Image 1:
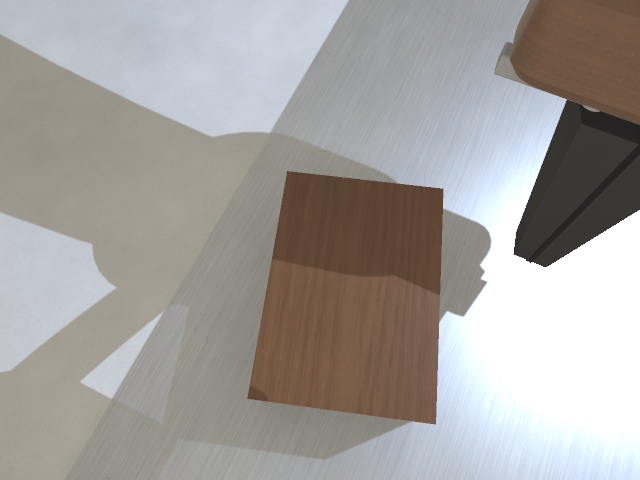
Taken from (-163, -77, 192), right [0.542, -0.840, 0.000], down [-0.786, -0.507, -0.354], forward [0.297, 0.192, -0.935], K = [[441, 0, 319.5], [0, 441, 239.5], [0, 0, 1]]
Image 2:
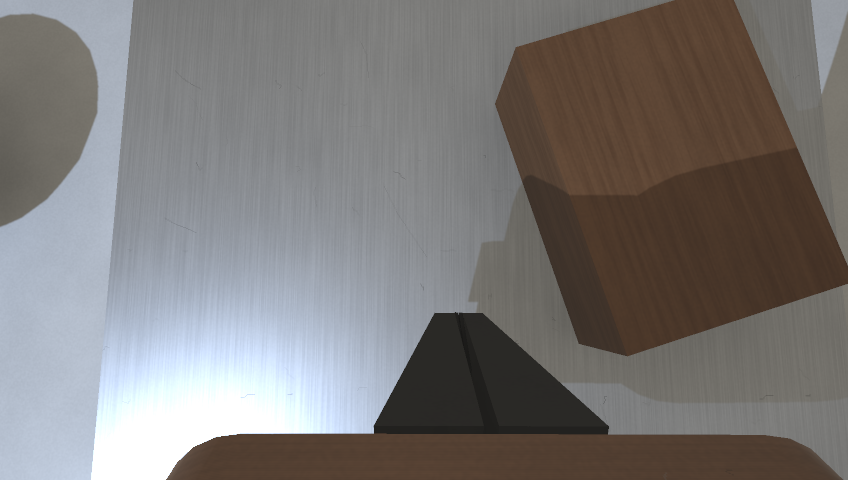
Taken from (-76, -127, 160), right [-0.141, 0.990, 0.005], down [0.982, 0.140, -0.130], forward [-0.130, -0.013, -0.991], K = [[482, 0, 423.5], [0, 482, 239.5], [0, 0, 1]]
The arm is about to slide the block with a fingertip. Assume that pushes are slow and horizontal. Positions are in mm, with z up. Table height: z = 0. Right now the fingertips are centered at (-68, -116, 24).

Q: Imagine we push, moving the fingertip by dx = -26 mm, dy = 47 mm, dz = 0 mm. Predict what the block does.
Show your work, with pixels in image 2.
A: The push goes from (457, 335) to (636, 265).
In image 2, it goes mostly right.
The center of mass is at (646, 179). Projected to the push's height, it's at (656, 173).
The push's line passes below the center of mass.
Pushing right, below the center of mass, turns it counterclockwise.
Answer: It slides, and turns counterclockwise by about 20° (seen from above).
